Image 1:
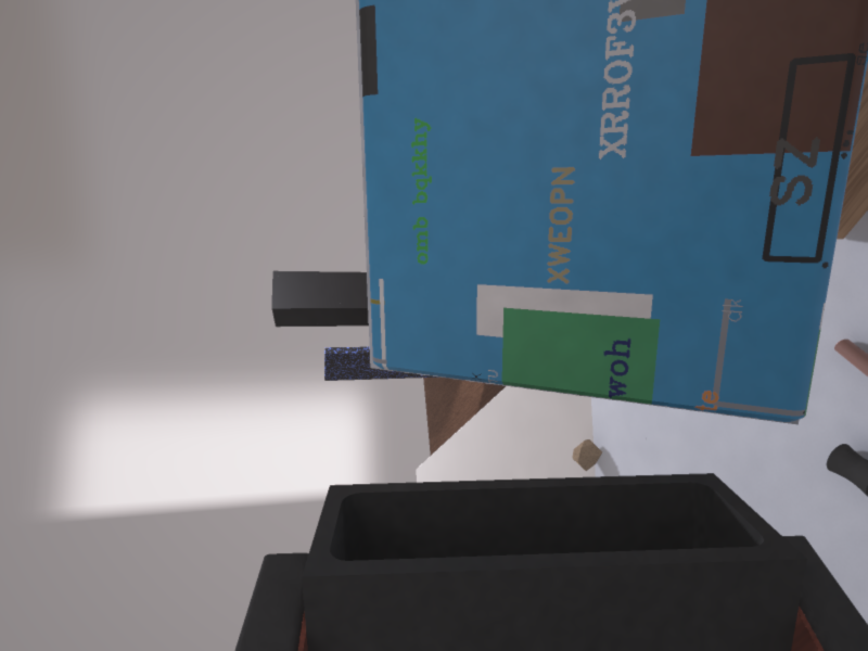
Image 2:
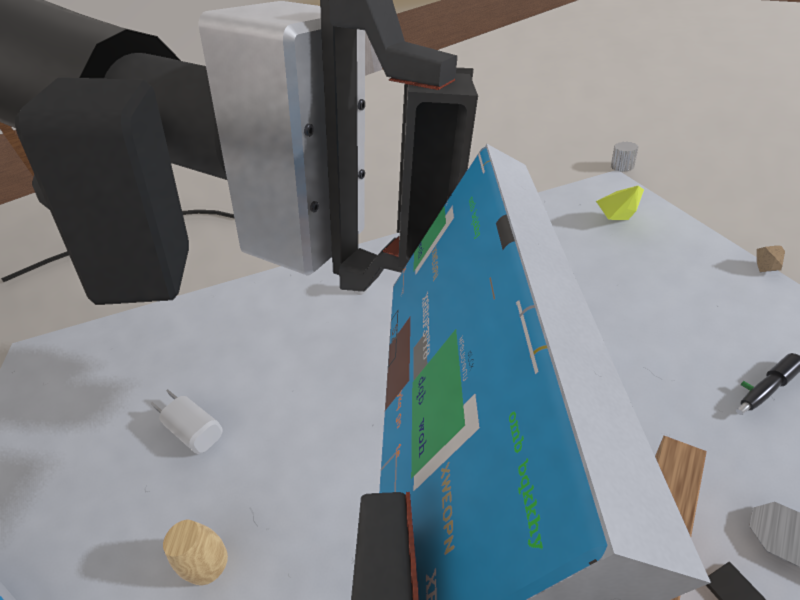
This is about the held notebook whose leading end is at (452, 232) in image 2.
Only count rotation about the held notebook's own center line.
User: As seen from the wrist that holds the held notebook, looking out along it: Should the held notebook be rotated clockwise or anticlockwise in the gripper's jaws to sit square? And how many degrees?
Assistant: anticlockwise, 26°
